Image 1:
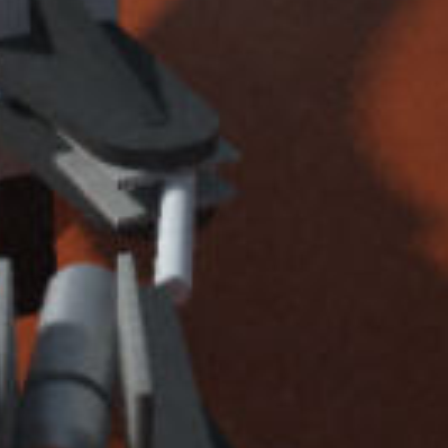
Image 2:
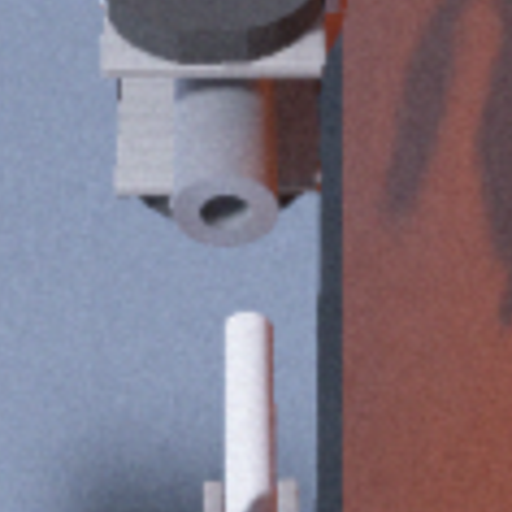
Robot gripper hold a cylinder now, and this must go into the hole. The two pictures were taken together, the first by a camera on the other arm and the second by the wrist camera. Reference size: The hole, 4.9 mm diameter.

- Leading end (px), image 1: (172, 292)
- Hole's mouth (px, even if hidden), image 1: (87, 298)
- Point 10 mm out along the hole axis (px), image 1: (95, 256)
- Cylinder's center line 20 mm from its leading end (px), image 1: (177, 216)
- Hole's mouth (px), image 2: (225, 212)
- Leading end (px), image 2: (248, 324)
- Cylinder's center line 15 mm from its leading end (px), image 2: (250, 454)
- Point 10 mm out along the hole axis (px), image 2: (226, 299)
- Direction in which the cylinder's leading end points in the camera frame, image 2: [-0.02, -0.90, 0.43]
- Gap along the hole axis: 5.2 mm
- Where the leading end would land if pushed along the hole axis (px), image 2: (248, 281)
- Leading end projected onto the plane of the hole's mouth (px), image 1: (171, 315)
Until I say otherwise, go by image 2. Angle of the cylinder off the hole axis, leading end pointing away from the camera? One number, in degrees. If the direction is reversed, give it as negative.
0.3
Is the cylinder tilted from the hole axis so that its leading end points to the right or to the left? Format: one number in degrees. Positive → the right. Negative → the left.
0.0
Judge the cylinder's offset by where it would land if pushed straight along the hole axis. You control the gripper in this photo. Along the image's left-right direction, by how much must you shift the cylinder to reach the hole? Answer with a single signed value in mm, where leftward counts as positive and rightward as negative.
+2.1 mm
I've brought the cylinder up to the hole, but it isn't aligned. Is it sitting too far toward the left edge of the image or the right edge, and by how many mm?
The right edge, 2.1 mm
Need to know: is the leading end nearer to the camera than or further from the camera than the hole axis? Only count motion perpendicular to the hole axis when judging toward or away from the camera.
Further
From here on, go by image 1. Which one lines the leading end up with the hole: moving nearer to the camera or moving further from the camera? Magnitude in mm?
0.8 mm nearer
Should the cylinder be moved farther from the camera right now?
No
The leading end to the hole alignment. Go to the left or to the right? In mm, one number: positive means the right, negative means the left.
-10.5
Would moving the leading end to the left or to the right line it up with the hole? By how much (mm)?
10.5 mm left
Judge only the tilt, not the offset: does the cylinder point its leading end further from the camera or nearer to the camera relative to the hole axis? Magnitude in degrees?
0.0 degrees
